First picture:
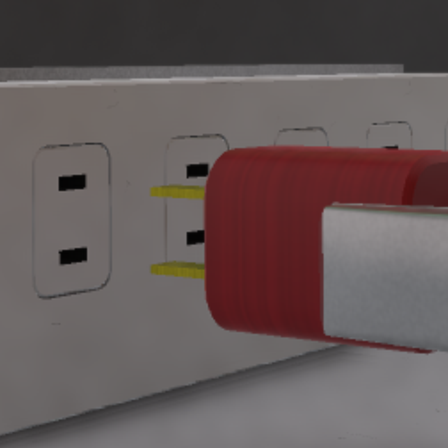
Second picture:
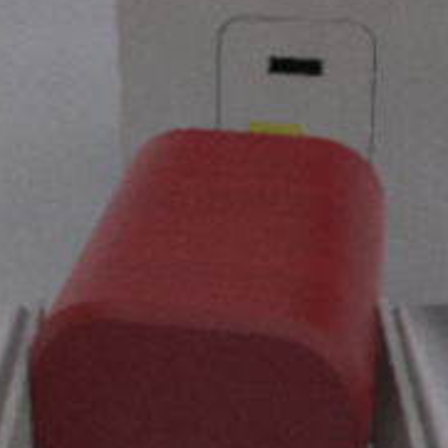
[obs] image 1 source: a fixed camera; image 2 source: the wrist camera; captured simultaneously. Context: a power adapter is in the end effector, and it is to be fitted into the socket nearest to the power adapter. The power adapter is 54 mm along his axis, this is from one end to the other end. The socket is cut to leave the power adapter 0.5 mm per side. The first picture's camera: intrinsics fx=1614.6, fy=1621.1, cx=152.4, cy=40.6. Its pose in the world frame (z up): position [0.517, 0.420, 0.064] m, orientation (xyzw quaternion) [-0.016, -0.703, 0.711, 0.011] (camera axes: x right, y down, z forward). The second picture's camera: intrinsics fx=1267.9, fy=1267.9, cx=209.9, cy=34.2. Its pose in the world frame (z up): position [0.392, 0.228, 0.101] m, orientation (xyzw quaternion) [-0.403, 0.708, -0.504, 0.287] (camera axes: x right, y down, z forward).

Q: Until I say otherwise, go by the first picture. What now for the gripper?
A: It's lined up and straight, so guide it straight in.
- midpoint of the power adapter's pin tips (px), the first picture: (160, 228)
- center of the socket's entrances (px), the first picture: (72, 219)
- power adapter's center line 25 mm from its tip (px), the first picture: (286, 238)
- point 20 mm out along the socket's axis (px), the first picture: (163, 225)
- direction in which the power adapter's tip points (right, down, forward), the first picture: [-0.78, 0.01, 0.62]
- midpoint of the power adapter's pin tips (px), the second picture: (275, 176)
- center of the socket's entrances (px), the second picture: (294, 111)
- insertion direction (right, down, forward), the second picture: [0.17, -0.32, 0.93]
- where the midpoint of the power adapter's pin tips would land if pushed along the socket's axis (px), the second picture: (293, 114)
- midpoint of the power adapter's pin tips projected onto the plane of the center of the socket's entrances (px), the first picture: (72, 222)
